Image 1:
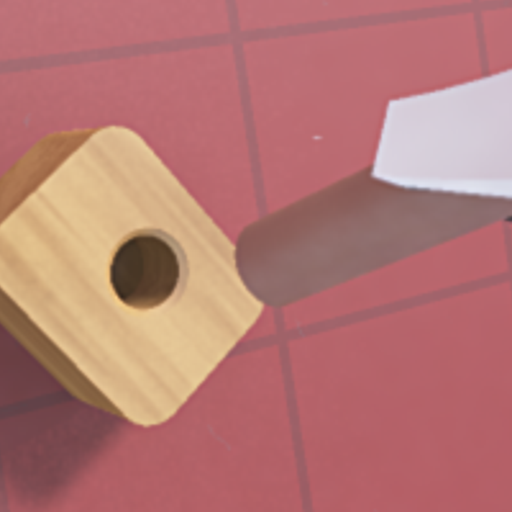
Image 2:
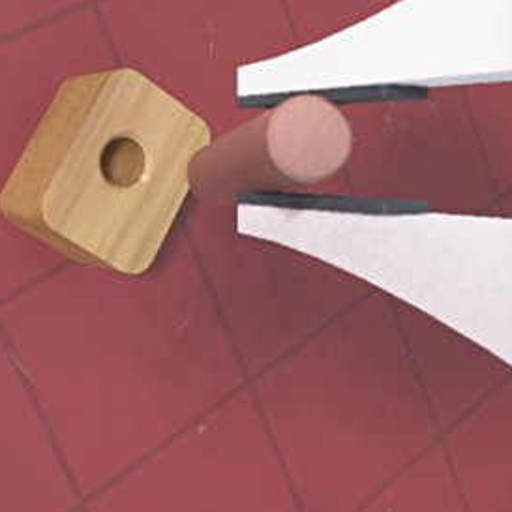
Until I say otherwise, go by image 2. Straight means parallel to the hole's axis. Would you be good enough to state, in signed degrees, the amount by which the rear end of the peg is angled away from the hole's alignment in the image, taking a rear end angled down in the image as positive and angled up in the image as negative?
-6°
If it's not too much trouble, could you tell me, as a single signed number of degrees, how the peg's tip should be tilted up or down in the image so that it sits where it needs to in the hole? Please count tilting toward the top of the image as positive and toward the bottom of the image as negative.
+6°
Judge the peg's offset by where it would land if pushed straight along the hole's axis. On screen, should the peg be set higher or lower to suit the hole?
higher
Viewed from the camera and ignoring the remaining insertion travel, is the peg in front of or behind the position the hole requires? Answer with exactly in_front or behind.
in_front
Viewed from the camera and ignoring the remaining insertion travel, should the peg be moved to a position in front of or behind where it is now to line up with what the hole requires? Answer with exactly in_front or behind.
behind
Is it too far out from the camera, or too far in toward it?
Too far in toward the camera, 3.1 mm.
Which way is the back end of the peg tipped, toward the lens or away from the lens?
Toward the lens
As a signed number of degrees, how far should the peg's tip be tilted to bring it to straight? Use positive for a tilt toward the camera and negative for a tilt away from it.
+21°
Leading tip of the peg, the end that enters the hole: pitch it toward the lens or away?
Toward the lens
